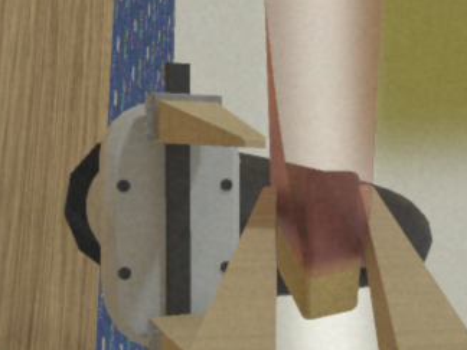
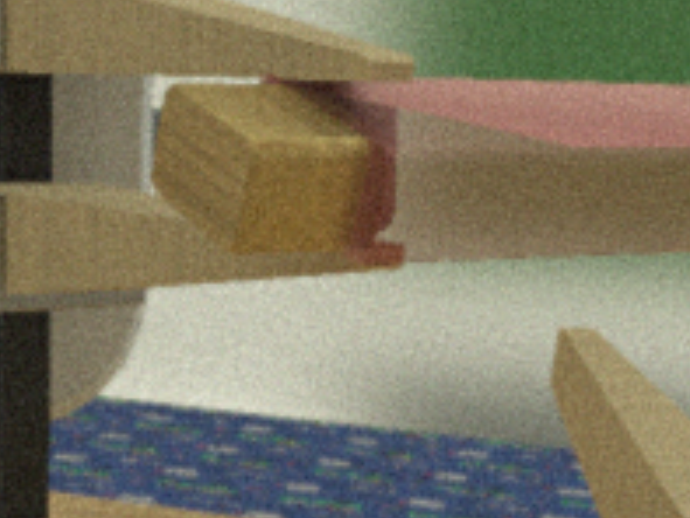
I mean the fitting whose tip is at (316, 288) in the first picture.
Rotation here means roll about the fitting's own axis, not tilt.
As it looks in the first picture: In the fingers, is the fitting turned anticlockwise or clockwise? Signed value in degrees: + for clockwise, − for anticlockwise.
-17
